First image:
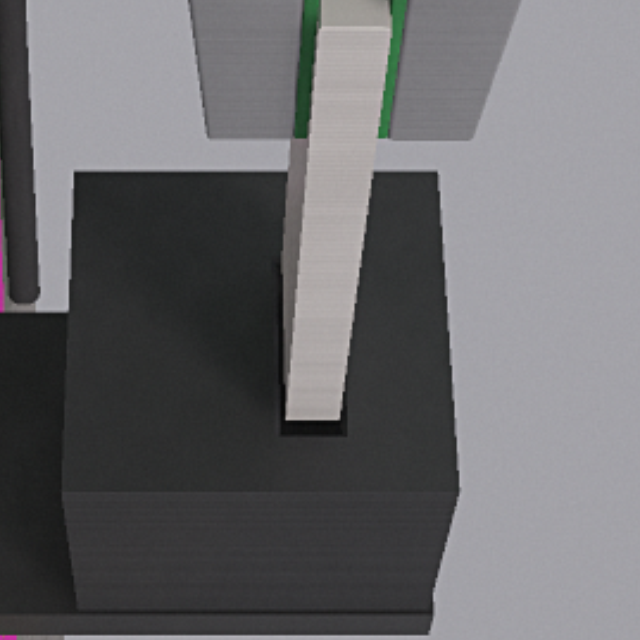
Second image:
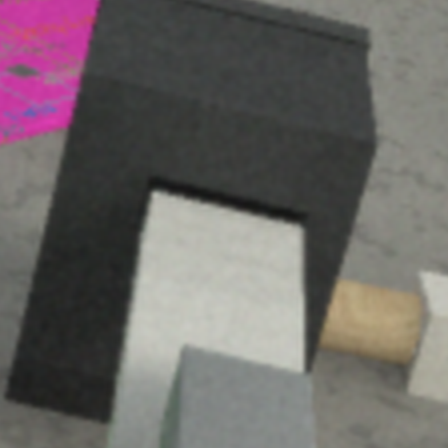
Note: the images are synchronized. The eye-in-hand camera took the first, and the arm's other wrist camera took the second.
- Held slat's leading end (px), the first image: (309, 337)
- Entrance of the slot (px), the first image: (308, 344)
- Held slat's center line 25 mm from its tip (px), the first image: (323, 201)
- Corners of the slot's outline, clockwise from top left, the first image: (276, 260), (336, 260), (342, 432), (280, 432)
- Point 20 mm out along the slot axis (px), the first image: (318, 240)
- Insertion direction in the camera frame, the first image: [-0.01, 0.55, 0.84]
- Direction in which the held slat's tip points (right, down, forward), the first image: [-0.01, 0.55, 0.84]
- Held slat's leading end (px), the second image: (222, 228)
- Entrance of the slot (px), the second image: (220, 219)
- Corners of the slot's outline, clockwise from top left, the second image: (149, 178), (303, 215), (290, 260), (137, 223)
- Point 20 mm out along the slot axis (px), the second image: (214, 303)
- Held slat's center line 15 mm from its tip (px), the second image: (217, 290)
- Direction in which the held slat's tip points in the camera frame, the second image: [0.05, -0.30, 0.95]
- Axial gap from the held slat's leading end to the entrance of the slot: 2.0 mm
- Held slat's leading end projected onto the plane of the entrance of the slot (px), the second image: (222, 220)
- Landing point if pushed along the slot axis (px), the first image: (309, 347)
